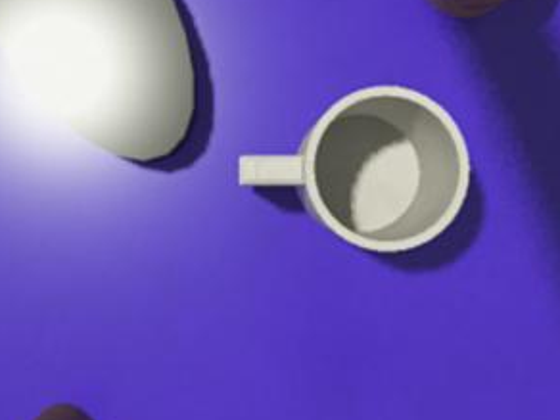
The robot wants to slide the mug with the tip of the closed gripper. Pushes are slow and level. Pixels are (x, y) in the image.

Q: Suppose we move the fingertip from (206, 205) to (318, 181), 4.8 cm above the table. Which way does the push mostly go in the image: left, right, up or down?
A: right

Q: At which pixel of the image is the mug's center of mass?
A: (356, 171)

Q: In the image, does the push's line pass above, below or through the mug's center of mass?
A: Through it

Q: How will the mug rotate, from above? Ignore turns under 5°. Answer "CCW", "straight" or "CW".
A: straight
